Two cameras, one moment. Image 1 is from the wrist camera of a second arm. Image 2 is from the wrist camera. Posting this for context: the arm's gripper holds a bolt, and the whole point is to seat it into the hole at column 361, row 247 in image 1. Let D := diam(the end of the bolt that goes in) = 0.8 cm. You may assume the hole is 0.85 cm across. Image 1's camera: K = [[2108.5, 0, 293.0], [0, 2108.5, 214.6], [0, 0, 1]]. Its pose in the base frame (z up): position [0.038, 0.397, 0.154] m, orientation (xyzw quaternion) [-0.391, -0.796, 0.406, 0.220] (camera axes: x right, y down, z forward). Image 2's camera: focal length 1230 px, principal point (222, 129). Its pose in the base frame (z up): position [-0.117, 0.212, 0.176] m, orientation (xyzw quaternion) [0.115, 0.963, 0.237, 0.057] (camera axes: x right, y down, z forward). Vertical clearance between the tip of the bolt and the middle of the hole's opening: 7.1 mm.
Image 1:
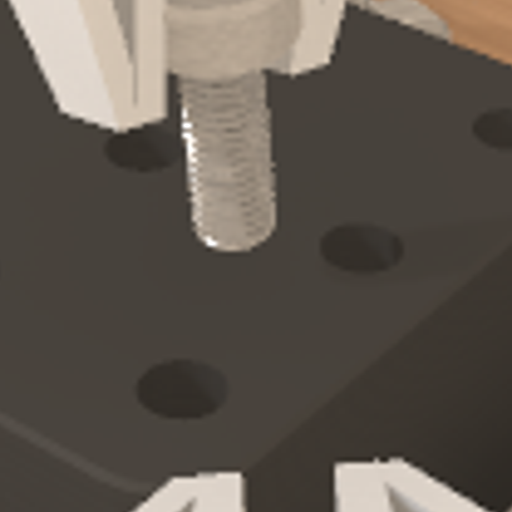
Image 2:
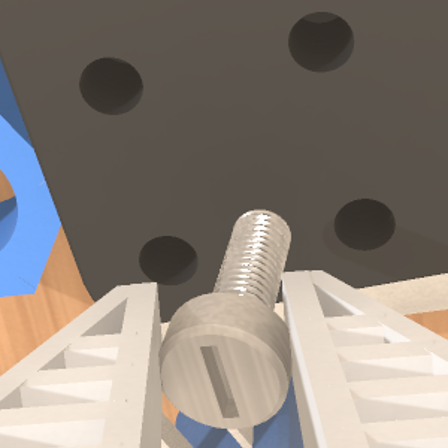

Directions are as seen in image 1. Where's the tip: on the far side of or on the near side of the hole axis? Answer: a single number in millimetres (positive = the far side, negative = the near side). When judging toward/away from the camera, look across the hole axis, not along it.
-7.0

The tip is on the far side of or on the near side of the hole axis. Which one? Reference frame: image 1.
Near side

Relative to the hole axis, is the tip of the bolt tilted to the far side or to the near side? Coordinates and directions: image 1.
Far side

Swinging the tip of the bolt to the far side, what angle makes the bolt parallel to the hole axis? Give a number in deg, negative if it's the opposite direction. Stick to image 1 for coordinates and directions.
-6

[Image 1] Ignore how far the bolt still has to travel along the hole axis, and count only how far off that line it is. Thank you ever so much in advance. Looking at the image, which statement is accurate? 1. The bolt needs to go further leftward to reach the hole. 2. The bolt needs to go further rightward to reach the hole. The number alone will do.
2
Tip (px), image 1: (235, 225)
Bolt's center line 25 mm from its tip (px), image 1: (215, 10)
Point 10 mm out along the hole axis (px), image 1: (367, 164)
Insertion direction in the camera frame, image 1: [-0.03, 0.82, 0.57]
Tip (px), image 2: (262, 233)
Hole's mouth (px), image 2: (364, 224)
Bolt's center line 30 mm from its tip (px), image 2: (220, 382)
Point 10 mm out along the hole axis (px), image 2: (368, 265)
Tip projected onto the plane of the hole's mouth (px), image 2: (264, 205)
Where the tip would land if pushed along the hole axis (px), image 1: (234, 284)

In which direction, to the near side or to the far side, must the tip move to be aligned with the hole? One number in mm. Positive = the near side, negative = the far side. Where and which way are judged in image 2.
-3.5
